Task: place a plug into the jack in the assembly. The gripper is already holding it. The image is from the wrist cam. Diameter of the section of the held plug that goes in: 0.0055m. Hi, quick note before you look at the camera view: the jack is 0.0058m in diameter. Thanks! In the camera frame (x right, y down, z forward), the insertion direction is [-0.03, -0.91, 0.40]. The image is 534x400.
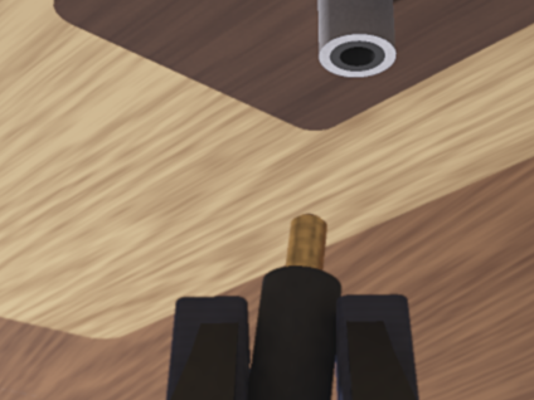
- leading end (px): (309, 220)
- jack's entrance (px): (357, 56)
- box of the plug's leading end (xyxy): [296, 213, 322, 227]
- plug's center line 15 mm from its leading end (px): (299, 310)
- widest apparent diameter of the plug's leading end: 26 px
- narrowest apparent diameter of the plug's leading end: 14 px
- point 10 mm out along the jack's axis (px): (359, 109)
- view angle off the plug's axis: 58°
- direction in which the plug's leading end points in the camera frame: [0.08, -0.85, 0.52]

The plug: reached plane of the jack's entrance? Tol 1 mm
no
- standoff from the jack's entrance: 31 mm
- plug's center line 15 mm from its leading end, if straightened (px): (311, 316)
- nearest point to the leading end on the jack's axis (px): (363, 230)
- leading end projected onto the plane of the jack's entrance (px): (307, 43)

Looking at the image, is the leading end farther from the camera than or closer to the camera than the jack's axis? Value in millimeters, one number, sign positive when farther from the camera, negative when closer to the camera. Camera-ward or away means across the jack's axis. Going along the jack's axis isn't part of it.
-4

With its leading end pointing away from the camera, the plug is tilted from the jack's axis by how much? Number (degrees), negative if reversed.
8

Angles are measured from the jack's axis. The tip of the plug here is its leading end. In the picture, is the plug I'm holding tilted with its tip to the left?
No

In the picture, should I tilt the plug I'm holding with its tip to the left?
Yes

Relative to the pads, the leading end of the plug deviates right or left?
right
